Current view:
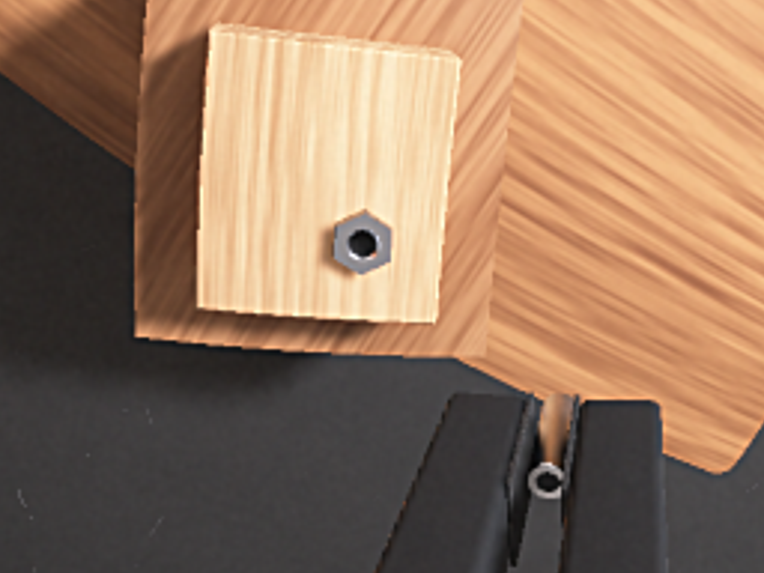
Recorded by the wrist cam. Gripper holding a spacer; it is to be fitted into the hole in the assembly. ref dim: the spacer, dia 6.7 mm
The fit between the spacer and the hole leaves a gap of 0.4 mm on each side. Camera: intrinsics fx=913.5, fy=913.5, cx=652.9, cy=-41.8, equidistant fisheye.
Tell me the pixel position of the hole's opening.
(363, 244)

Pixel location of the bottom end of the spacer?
(561, 408)

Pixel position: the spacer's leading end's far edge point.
(567, 424)

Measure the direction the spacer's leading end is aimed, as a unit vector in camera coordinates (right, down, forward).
[-0.01, -0.01, 1.00]

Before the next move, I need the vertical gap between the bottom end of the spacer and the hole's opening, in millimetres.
85.1 mm

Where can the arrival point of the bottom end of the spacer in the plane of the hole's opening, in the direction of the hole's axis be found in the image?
(467, 255)

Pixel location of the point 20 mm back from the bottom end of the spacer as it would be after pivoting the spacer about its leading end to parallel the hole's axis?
(597, 465)

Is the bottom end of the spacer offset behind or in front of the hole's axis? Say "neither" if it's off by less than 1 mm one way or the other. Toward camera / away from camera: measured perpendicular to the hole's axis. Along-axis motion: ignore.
Behind

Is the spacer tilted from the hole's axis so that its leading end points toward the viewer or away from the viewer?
Away

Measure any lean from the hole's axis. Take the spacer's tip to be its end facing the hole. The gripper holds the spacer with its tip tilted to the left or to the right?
The tip is tilted to the right.

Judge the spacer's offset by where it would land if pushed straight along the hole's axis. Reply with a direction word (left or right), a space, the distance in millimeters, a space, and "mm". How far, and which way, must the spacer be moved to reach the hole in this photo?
left 24.4 mm

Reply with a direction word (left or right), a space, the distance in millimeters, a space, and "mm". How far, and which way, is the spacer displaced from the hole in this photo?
right 24.4 mm

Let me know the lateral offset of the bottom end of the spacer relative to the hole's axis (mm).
27.7 mm

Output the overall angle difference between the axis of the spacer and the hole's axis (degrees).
22°
